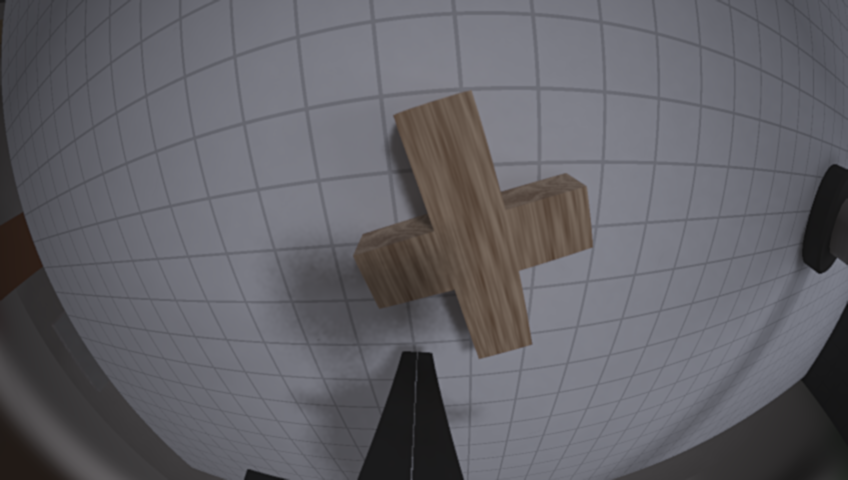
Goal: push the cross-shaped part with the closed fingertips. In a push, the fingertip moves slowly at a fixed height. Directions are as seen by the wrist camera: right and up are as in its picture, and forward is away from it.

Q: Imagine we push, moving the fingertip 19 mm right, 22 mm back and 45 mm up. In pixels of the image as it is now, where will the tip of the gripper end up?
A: (472, 251)

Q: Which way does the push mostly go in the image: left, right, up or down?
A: up

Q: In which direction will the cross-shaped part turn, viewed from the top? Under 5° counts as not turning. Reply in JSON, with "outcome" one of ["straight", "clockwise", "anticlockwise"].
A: {"outcome": "straight"}

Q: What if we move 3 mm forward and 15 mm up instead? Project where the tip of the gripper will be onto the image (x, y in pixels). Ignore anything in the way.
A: (417, 320)

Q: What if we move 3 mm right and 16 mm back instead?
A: (423, 369)

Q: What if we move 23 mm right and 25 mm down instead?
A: (469, 403)
